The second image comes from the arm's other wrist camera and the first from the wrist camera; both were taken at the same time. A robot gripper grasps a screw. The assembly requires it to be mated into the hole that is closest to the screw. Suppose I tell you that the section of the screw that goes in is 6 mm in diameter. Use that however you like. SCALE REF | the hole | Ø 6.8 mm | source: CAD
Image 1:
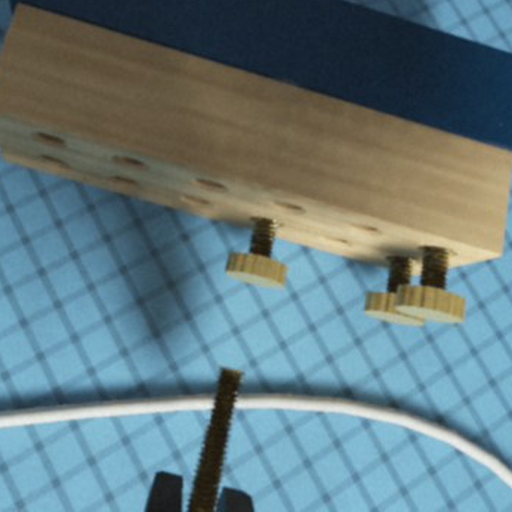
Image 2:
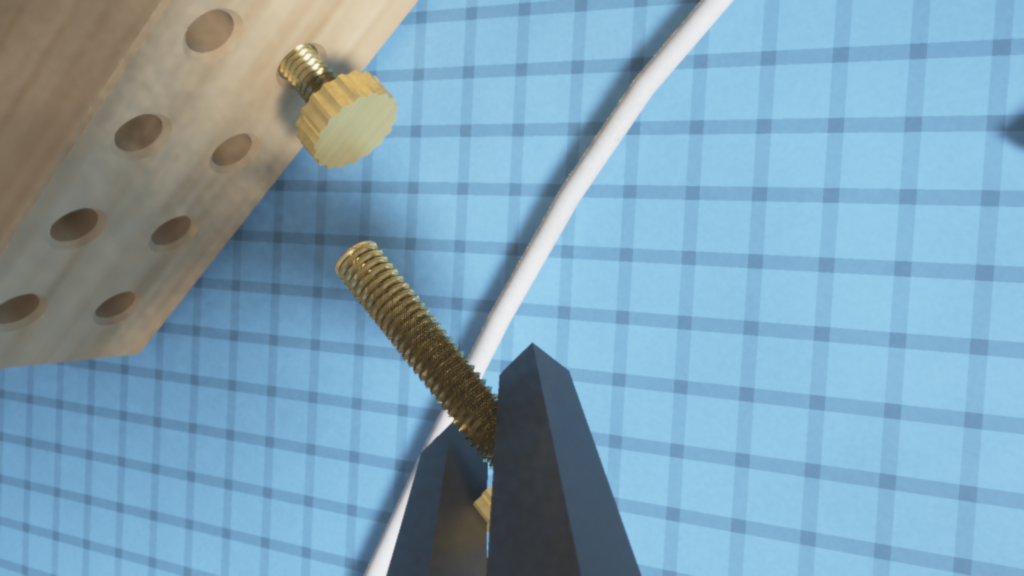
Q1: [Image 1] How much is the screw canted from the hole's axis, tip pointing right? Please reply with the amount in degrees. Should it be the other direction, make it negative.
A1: 0
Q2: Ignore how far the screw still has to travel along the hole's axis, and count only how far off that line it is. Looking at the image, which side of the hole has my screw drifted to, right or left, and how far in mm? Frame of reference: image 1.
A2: Left, 4.0 mm
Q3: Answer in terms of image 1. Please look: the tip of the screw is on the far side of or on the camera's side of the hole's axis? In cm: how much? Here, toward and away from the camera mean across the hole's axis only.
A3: camera's side, 0.05 cm
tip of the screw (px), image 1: (231, 369)
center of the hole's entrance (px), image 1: (287, 208)
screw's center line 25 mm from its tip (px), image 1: (202, 501)
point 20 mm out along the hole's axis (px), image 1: (267, 298)
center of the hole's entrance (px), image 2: (213, 36)
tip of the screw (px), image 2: (354, 257)
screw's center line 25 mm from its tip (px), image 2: (484, 419)
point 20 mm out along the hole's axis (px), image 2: (300, 142)
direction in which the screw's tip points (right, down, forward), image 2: [-0.62, -0.73, 0.28]
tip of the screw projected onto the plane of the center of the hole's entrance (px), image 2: (198, 60)
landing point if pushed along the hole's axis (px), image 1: (268, 203)
